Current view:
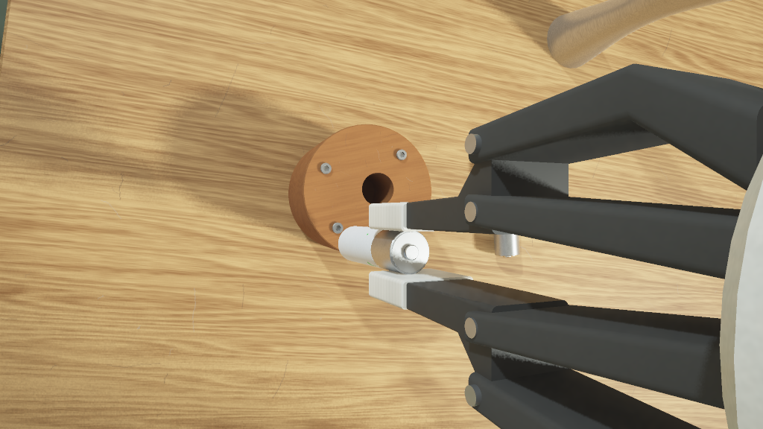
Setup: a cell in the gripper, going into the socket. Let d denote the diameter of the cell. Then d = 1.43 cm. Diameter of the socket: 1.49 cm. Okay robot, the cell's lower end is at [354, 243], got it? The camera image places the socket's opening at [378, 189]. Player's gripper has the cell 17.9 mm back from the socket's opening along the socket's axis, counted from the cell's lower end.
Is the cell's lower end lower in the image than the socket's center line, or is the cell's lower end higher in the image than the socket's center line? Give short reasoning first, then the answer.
Tip at [354, 243], socket at [378, 189]
Gap along the axis ≈ 17.9 mm
Pushed straight in, it lands at [344, 241]
Its miss has a component of 51.8 px toward the bottom of the picture
Scale that way ≈ 2.25 px/mm
Offset = 51.8 / 2.25 = 23.0 mm
So: lower
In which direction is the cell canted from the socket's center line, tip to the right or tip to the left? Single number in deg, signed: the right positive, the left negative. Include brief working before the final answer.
Tip at [354, 243]
50 mm back along its center line: [410, 252]
If it were straight, that would be at [392, 253]
The difference has a component of 17.8 px to the right
At about 2.99 px/mm, that's 17.8 / 2.99 = 6.0 mm
Its back end leans asin(6.0 / 50) = 7° that way, so its tip points to the left
So: -7
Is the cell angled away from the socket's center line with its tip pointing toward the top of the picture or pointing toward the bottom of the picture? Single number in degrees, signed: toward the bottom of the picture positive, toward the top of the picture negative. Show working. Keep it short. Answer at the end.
Tip at [354, 243]
50 mm back along its center line: [410, 252]
If it were straight, that would be at [392, 253]
The difference has a component of 0.4 px toward the top of the picture
At about 3.16 px/mm, that's 0.4 / 3.16 = 0.1 mm
Its back end leans asin(0.1 / 50) = 0° that way
So: 0
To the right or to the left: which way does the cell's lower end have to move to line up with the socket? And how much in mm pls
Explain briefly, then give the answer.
Tip at [354, 243], socket at [378, 189]
Gap along the axis ≈ 17.9 mm
Pushed straight in, it lands at [344, 241]
Its miss has a component of 33.5 px to the left
Scale that way ≈ 2.18 px/mm
Offset = 33.5 / 2.18 = 15.4 mm
So: 15.4 mm right
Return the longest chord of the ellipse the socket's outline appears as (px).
33
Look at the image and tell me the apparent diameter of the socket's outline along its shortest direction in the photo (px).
31
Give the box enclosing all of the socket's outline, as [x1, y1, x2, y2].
[362, 172, 393, 205]
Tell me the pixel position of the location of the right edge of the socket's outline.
[393, 189]
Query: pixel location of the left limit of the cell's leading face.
[337, 244]
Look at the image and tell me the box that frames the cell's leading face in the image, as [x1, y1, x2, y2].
[337, 226, 370, 261]
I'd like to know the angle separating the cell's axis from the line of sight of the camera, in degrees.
21
